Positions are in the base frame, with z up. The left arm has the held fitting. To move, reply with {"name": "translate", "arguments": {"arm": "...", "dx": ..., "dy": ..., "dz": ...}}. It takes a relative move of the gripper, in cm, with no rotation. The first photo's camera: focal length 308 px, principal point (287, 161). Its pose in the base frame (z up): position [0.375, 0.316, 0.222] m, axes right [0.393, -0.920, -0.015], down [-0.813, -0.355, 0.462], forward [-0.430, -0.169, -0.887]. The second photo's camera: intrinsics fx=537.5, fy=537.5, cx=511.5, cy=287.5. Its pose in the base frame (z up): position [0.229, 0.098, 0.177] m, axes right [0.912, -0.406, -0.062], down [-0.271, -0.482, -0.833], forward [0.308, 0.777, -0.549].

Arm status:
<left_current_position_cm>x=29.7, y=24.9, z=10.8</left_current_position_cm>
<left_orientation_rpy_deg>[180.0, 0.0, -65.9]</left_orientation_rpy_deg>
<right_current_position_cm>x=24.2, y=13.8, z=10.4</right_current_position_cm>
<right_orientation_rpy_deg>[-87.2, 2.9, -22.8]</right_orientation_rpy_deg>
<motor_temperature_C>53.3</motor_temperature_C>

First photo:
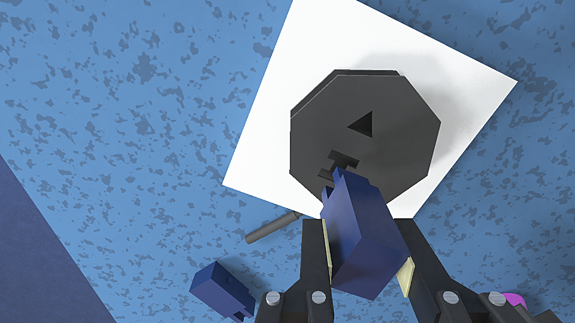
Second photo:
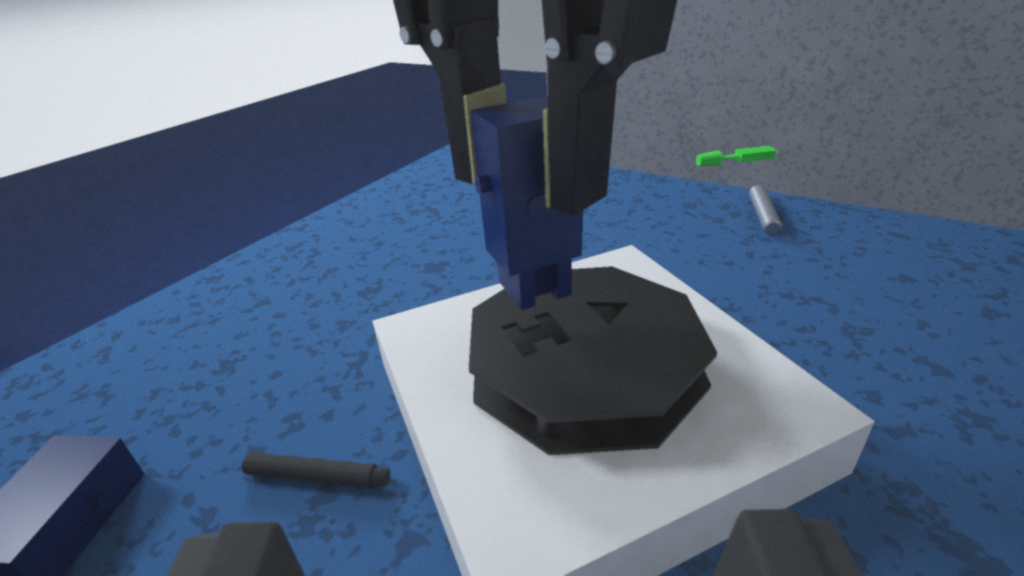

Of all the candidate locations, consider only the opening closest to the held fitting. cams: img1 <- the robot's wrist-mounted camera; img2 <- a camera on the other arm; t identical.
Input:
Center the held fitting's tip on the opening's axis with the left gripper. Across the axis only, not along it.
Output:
{"name": "translate", "arguments": {"arm": "left", "dx": 0.0, "dy": 0.0, "dz": 0.0}}

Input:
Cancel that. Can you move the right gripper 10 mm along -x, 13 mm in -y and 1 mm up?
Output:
{"name": "translate", "arguments": {"arm": "right", "dx": -1.0, "dy": -1.3, "dz": 0.1}}
